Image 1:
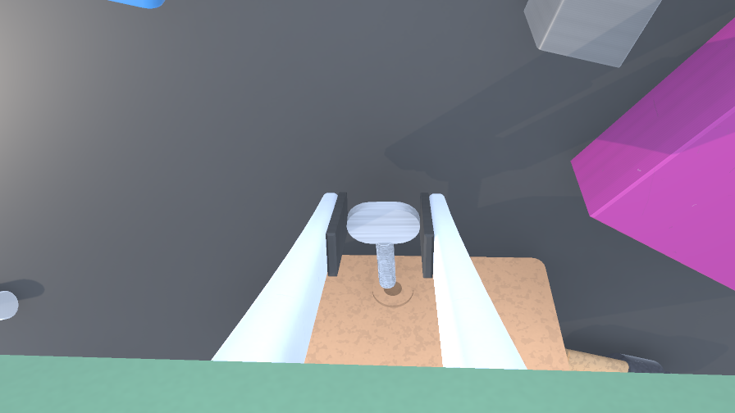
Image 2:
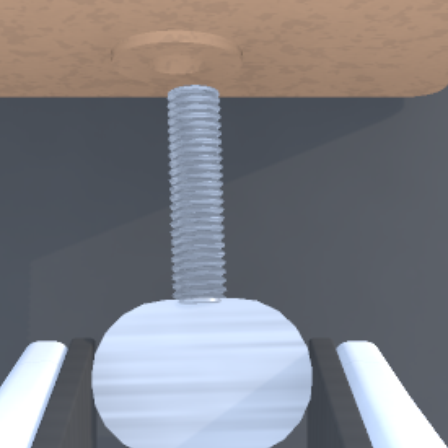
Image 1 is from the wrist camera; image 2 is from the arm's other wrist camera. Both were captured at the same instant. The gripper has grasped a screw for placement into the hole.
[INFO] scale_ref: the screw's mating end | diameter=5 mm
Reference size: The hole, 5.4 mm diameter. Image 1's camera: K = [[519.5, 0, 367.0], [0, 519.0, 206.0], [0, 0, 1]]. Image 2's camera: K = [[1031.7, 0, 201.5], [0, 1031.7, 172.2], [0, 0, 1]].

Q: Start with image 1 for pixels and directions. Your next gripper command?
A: Move the screw 1.5 mm right. Then push it straight in.
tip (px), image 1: [387, 282]
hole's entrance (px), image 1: [392, 288]
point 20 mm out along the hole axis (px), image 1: [392, 244]
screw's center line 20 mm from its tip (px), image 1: [384, 238]
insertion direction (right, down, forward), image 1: [0.04, 0.71, 0.71]
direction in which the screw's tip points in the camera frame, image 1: [0.07, 0.70, 0.72]
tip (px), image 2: [193, 92]
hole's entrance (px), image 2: [177, 64]
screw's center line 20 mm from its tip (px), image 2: [199, 308]
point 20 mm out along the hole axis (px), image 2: [175, 278]
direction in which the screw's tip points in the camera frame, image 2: [-0.03, -0.97, 0.24]
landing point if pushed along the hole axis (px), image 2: [193, 65]
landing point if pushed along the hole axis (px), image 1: [387, 287]
